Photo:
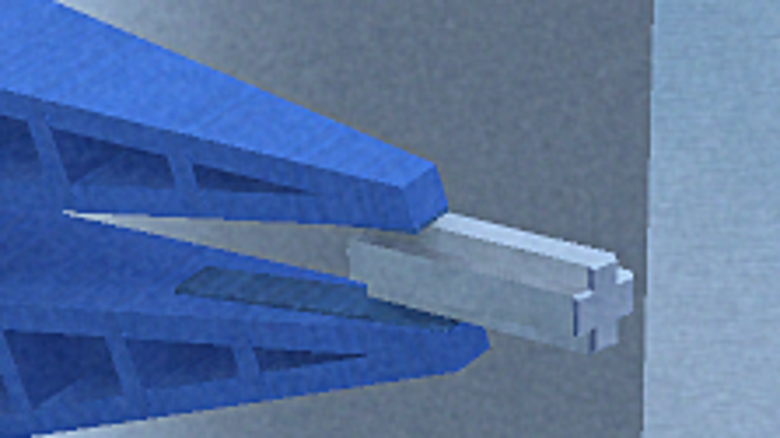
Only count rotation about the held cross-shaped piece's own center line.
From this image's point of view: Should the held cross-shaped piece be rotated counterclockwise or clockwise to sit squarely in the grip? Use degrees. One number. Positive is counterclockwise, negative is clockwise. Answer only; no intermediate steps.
13

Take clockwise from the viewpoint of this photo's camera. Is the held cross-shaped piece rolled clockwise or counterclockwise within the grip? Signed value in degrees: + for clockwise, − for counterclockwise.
13

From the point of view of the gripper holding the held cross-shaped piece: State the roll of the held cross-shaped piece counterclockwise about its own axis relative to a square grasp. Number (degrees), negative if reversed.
13
